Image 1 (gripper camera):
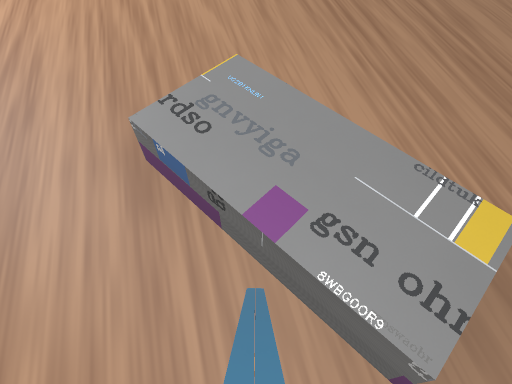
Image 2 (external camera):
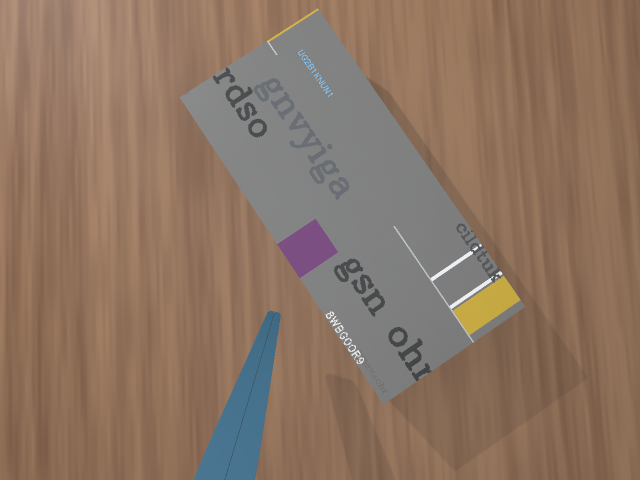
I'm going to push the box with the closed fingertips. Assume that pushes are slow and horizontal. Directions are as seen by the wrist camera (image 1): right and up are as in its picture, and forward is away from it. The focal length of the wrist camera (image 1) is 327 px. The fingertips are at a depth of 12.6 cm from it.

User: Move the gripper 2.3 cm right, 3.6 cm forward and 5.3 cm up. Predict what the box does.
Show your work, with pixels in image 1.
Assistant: The push goes from (255, 297) to (301, 167).
In image 1, it goes mostly up.
The center of mass is at (299, 185). Projected to the push's height, it's at (302, 170).
The push's line passes through the center of mass.
Pushing up, through the center of mass, slides it with almost no turn.
Answer: It slides along with almost no turn.
